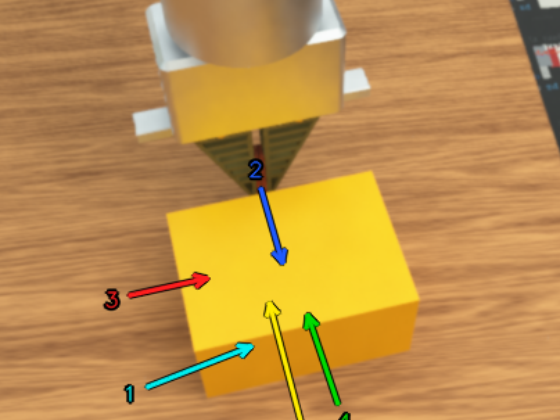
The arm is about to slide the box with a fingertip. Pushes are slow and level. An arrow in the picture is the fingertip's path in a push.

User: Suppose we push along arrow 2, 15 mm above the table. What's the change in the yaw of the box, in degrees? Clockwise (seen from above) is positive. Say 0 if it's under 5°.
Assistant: 0
